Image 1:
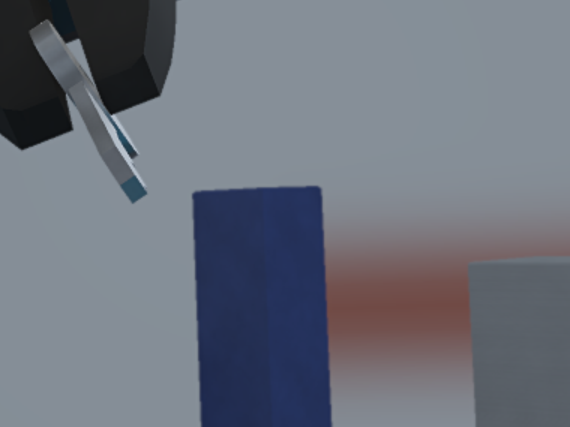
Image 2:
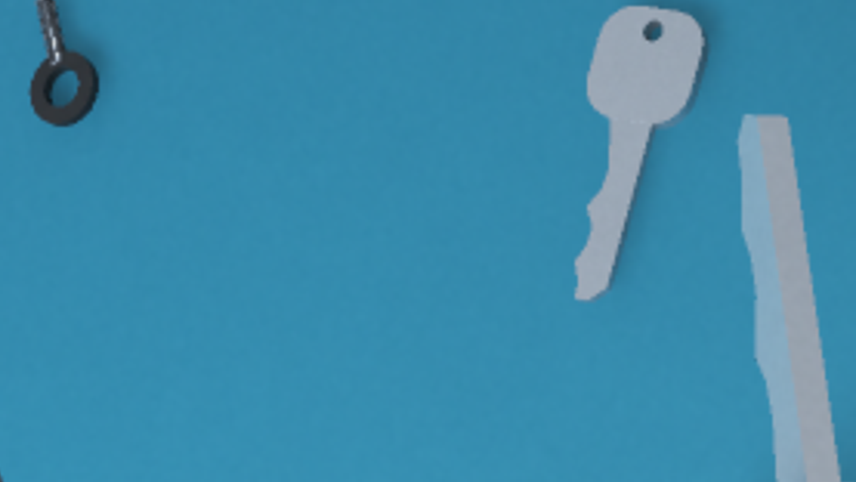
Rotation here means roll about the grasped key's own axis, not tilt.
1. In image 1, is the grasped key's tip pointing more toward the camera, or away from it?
Toward
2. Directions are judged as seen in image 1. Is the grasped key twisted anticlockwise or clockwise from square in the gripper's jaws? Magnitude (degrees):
Anticlockwise, 12 deg
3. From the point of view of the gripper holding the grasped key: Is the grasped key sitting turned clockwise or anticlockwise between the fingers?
Clockwise
